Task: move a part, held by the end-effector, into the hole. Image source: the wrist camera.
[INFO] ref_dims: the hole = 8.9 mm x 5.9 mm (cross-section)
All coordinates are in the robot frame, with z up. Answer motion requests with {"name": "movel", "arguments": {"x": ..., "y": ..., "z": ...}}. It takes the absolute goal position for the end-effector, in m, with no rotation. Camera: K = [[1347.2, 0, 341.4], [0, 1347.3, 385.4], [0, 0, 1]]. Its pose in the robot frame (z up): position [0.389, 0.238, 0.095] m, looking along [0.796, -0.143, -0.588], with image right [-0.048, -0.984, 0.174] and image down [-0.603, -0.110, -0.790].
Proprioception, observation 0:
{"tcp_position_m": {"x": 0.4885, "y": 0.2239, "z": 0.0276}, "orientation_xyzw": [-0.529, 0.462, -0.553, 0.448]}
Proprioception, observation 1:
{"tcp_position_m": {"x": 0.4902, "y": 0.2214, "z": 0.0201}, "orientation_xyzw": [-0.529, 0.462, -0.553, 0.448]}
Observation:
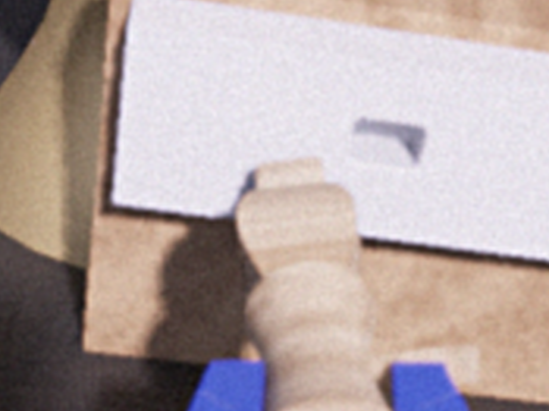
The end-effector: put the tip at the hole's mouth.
{"name": "movel", "arguments": {"x": 0.4934, "y": 0.2103, "z": 0.0242}}

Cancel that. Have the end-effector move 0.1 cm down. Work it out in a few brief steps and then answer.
Now at {"x": 0.4902, "y": 0.2214, "z": 0.0201}
Move by {"x": 0.0000, "y": 0.0000, "z": -0.0010}
x: 0.4902 + 0.0000 = 0.4902
y: 0.2214 + 0.0000 = 0.2214
z: 0.0201 - 0.0010 = 0.0191
=> {"name": "movel", "arguments": {"x": 0.4902, "y": 0.2214, "z": 0.0191}}
